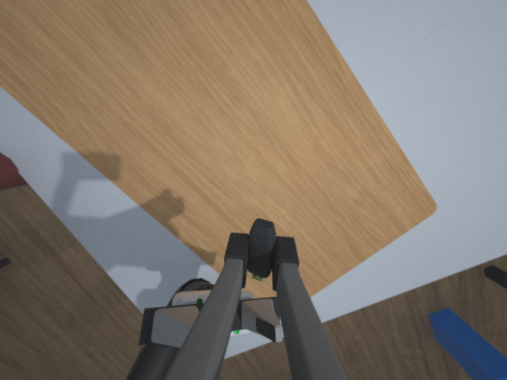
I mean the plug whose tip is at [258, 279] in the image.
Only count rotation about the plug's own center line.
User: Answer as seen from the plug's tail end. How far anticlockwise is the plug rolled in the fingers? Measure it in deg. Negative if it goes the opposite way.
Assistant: -21
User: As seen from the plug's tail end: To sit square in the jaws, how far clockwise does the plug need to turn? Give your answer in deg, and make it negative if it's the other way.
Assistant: -21
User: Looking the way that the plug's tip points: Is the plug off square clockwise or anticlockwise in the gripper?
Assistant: Clockwise
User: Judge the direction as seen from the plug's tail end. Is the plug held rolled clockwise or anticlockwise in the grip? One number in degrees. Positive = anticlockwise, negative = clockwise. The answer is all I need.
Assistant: -21
